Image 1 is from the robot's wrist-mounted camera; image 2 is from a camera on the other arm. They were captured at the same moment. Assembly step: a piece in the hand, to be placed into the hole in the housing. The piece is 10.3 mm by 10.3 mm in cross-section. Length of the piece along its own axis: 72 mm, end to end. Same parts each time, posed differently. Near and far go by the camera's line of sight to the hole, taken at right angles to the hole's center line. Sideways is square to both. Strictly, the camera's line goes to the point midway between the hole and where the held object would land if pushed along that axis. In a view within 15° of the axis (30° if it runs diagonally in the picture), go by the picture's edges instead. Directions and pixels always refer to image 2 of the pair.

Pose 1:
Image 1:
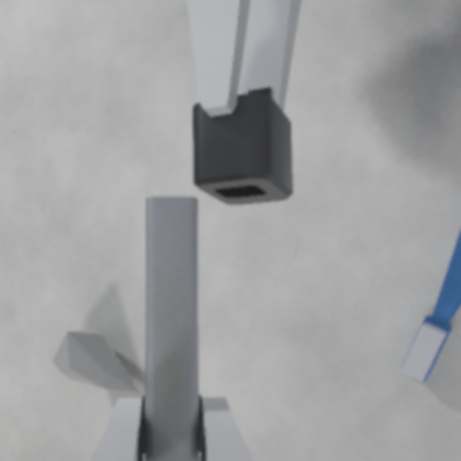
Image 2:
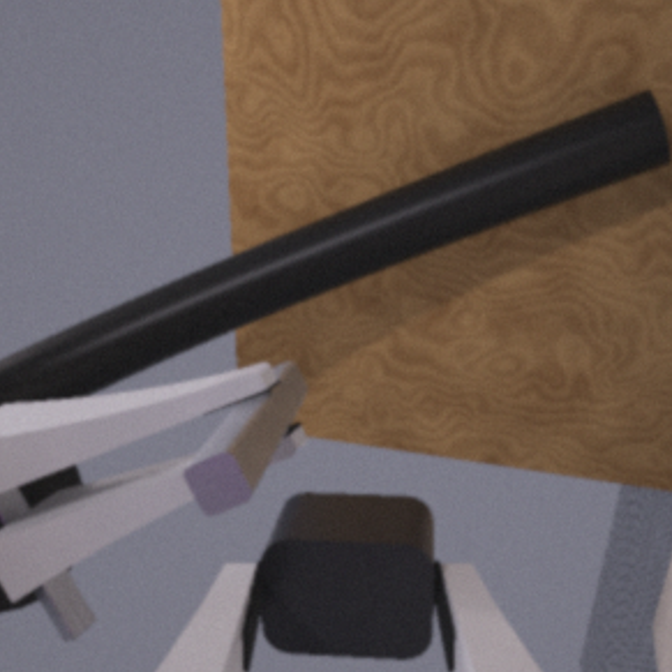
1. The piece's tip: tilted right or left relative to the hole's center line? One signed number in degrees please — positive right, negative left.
0
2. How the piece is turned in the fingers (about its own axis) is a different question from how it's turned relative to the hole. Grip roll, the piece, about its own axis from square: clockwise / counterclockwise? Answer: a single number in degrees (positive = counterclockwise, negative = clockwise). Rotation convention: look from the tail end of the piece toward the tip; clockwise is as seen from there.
0
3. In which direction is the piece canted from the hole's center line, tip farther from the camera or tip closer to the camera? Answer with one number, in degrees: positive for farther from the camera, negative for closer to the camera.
0
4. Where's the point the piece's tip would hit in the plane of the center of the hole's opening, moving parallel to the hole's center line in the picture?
[207, 499]
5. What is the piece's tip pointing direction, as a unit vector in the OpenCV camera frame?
[-0.09, 0.26, -0.96]

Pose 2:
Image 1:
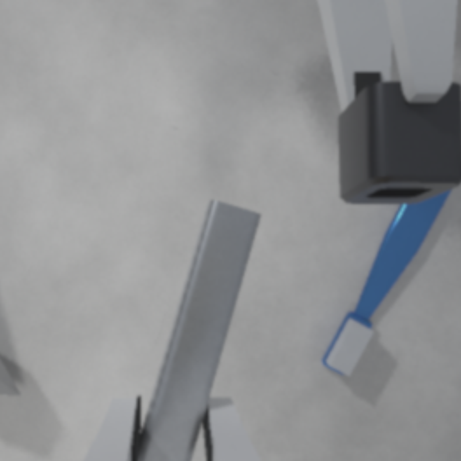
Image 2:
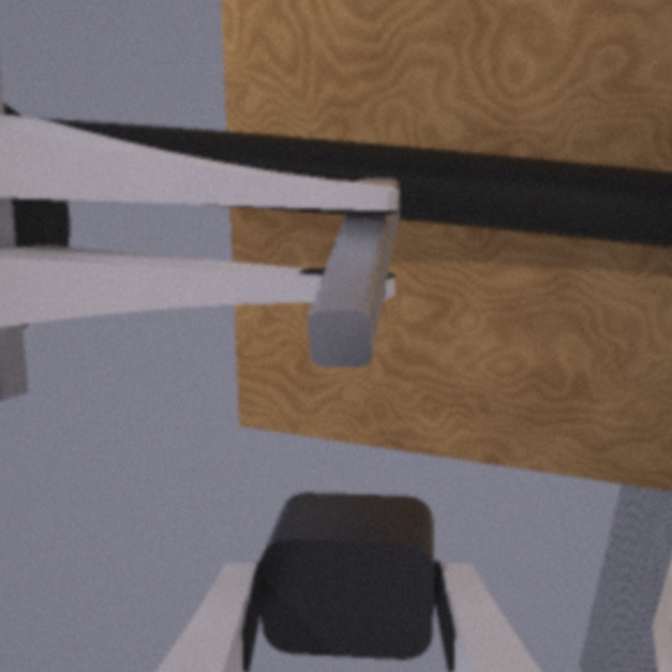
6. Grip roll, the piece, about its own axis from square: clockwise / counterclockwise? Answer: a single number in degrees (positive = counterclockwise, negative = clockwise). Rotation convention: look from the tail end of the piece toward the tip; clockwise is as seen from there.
-3
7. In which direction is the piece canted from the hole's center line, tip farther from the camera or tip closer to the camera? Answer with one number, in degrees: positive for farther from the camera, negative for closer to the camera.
16
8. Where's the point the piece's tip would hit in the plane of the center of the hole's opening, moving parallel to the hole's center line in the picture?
[337, 344]
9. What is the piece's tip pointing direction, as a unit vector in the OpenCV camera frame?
[-0.12, 0.52, -0.85]

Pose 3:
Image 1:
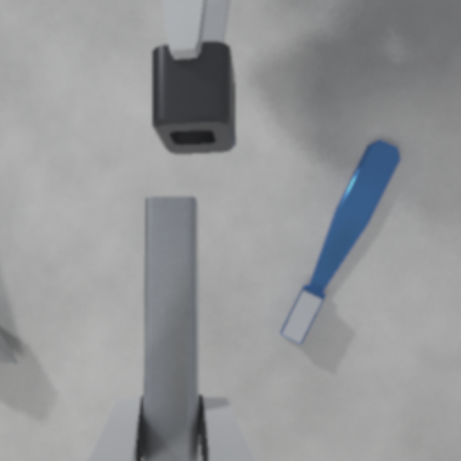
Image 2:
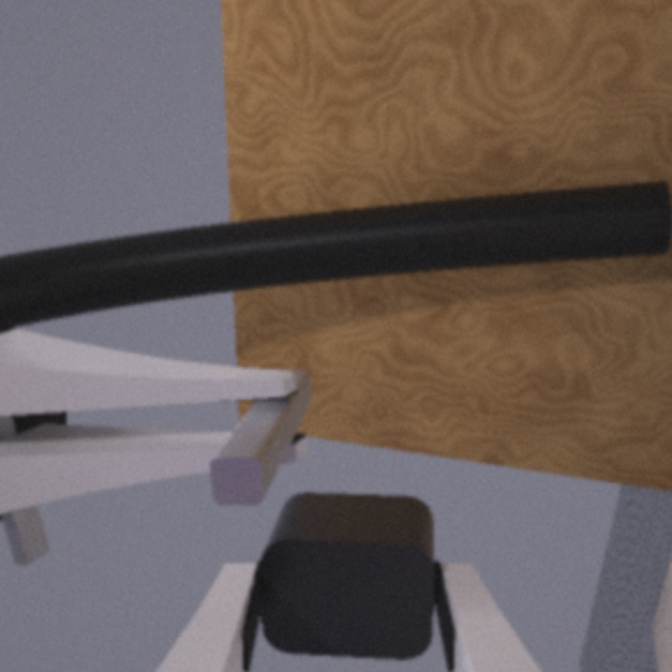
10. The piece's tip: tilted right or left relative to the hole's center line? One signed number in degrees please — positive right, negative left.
0
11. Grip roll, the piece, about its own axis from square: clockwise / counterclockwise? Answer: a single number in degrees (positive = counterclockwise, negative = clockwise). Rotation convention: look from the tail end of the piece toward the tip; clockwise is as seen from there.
6
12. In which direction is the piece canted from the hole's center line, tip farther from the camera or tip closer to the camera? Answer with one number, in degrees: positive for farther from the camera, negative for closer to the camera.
0
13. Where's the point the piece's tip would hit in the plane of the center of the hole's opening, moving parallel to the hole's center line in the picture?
[208, 528]
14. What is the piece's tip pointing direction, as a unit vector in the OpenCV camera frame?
[-0.09, 0.27, -0.96]

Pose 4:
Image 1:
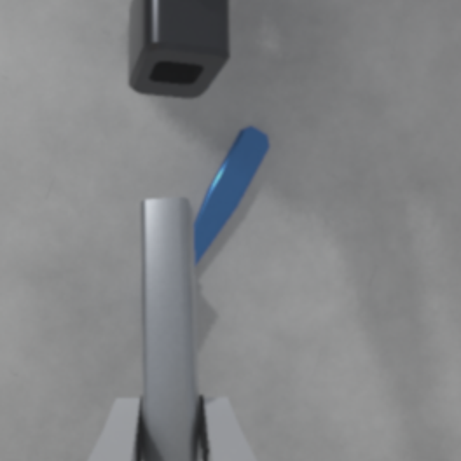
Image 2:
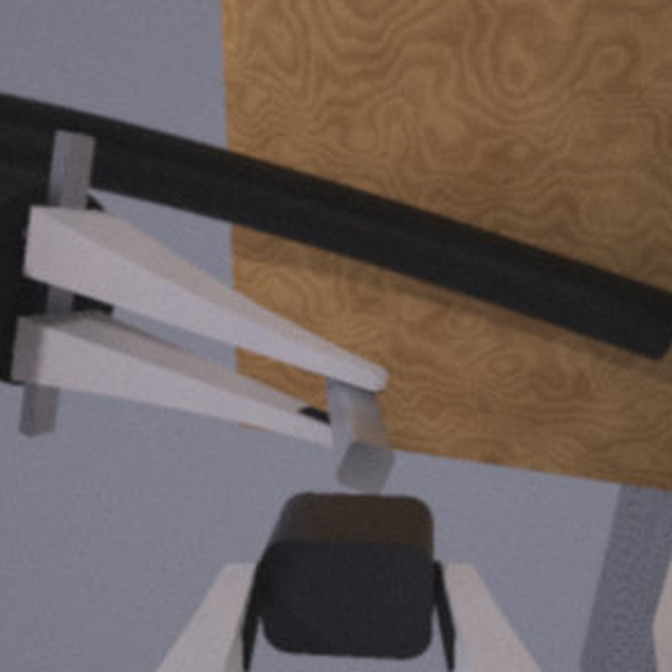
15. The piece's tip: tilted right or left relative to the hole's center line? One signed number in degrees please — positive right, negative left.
8
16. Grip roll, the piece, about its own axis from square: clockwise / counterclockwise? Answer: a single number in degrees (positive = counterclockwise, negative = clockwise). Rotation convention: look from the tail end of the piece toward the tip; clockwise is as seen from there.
9
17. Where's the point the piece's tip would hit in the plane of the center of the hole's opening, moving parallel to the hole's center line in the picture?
[352, 530]
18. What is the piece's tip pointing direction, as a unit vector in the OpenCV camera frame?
[0.05, 0.28, -0.96]

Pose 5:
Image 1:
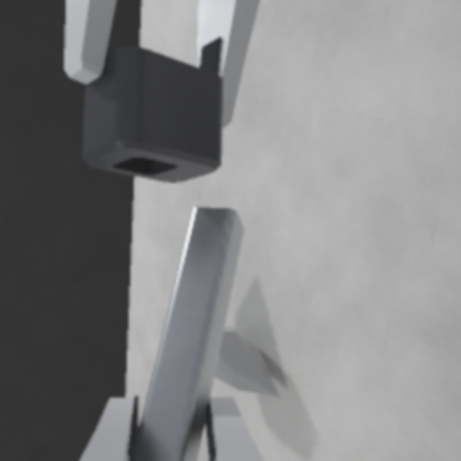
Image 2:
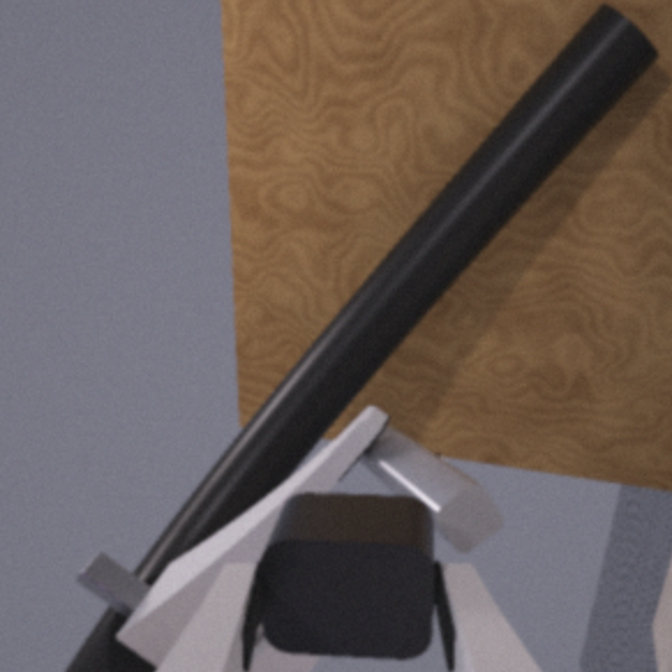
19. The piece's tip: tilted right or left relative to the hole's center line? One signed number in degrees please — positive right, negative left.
19
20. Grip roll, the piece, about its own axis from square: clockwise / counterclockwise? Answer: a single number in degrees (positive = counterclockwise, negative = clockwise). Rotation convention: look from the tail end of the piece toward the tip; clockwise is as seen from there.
20
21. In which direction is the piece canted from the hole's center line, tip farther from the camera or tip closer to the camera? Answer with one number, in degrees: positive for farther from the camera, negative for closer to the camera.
-7
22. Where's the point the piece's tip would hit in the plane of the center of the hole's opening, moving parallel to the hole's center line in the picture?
[473, 537]
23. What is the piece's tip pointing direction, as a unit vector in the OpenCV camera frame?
[0.24, 0.15, -0.96]
